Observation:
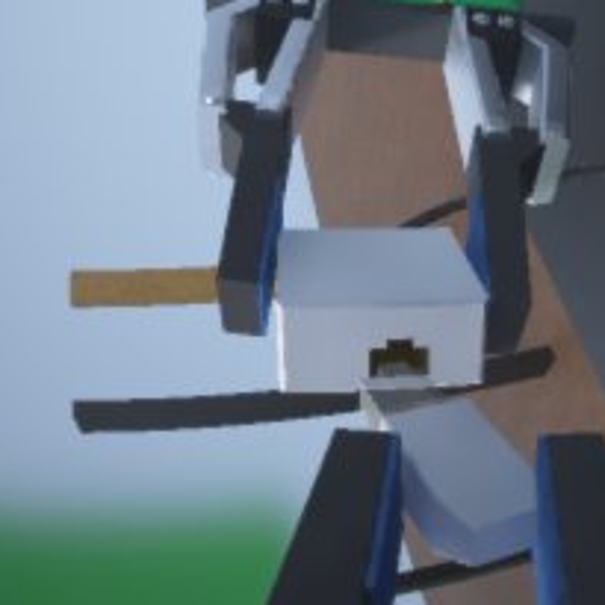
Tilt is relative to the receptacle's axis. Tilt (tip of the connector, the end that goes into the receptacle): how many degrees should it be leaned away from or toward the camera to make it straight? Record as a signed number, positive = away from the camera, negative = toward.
4°

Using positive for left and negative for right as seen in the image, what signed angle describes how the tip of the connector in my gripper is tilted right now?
13°

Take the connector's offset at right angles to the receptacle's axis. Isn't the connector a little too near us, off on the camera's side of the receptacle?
Yes

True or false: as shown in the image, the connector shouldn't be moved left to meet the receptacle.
True

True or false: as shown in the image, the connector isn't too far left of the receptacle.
False
